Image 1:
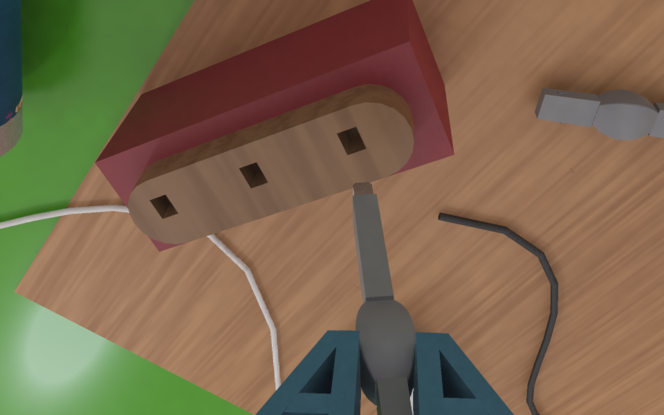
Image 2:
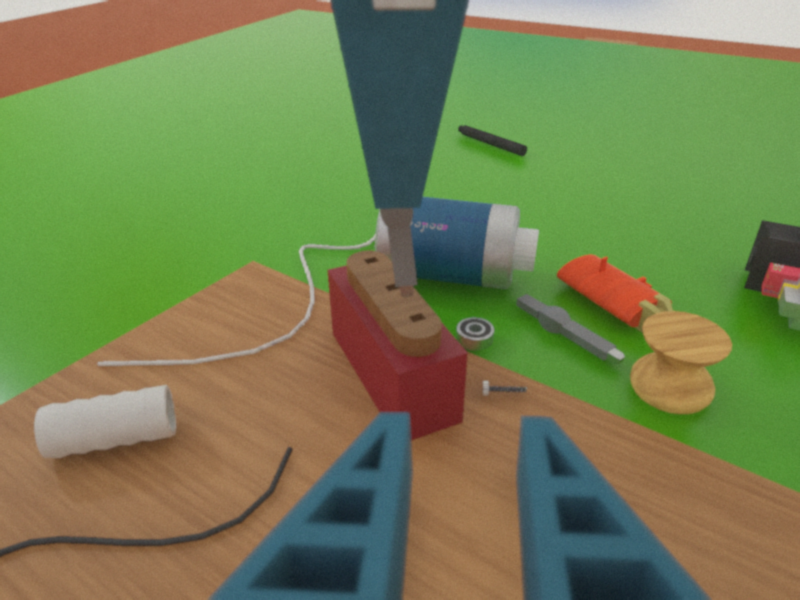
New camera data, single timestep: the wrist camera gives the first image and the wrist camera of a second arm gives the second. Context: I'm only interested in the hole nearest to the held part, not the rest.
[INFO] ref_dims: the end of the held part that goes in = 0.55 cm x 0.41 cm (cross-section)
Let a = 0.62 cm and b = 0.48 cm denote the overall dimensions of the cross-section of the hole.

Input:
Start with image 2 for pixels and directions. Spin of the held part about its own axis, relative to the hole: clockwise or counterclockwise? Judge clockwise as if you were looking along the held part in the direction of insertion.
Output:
Clockwise
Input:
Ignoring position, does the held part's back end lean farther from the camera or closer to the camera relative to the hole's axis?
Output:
Closer
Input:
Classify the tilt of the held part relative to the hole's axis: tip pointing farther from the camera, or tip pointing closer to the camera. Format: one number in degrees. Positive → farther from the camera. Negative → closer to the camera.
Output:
+8
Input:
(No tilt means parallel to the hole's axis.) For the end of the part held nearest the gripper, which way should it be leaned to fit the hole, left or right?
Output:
right
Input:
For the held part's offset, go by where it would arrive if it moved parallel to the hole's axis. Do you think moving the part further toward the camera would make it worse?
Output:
Yes
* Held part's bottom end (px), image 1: (361, 189)
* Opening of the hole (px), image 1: (351, 141)
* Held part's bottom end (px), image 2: (407, 295)
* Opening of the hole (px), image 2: (417, 317)
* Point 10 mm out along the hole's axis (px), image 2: (417, 298)
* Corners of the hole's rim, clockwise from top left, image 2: (408, 316), (421, 312), (426, 318), (413, 322)
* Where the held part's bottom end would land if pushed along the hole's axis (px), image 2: (407, 321)
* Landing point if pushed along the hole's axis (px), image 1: (363, 157)
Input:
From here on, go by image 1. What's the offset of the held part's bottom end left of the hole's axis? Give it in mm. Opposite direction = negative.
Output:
-3.2
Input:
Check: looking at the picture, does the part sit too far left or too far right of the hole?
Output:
Too far right
